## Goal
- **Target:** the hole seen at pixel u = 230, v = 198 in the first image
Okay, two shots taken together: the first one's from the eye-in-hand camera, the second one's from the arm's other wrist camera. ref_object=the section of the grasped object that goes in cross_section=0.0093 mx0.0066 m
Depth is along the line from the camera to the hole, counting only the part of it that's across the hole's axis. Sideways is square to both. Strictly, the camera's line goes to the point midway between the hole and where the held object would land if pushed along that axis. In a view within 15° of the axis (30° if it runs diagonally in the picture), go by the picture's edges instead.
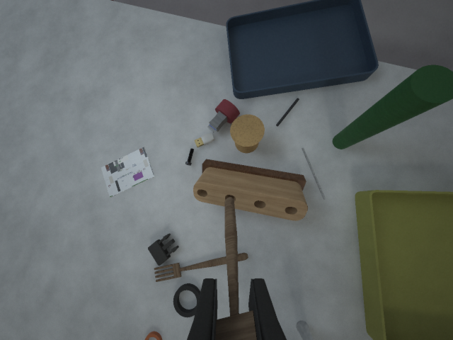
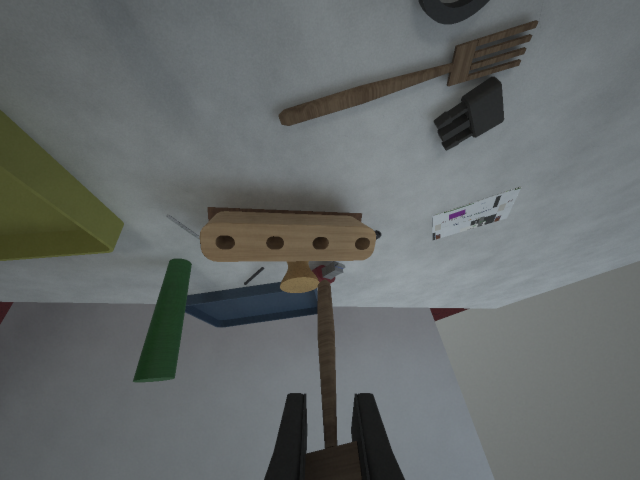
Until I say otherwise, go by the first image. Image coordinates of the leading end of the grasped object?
[229, 198]
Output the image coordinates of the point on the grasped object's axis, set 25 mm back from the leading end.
[230, 214]
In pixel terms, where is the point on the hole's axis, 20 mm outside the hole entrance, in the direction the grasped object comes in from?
[227, 209]
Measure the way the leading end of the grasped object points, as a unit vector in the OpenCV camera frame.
[0.00, -0.42, 0.91]
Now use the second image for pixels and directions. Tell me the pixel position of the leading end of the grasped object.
[323, 282]
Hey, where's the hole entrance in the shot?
[320, 243]
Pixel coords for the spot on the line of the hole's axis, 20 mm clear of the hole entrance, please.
[326, 252]
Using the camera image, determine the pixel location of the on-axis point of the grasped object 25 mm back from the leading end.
[324, 304]
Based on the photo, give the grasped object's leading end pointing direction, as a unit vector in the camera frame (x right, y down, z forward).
[0.00, -0.42, 0.91]
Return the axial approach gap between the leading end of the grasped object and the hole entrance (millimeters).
26.8
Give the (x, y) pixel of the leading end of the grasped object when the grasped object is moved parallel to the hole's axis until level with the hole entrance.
[316, 266]
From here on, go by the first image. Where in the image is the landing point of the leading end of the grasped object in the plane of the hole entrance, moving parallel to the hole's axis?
[233, 184]
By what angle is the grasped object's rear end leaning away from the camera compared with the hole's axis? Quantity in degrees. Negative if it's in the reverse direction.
-7
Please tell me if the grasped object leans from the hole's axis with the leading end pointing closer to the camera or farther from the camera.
Farther
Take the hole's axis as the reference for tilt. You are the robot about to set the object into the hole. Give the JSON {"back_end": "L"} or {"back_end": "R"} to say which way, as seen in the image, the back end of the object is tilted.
{"back_end": "R"}
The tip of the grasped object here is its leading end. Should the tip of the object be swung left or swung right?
It should be swung right.
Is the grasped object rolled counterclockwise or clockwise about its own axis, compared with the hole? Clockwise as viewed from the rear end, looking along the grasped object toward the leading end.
Counterclockwise
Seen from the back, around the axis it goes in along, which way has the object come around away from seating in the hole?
Counterclockwise
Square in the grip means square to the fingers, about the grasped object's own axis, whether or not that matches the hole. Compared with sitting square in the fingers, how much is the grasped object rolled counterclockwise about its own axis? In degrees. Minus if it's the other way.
25
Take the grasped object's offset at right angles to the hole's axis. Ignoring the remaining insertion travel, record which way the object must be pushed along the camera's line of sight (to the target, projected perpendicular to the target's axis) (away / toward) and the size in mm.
Away, 20.5 mm
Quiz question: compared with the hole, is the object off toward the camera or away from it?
Toward it
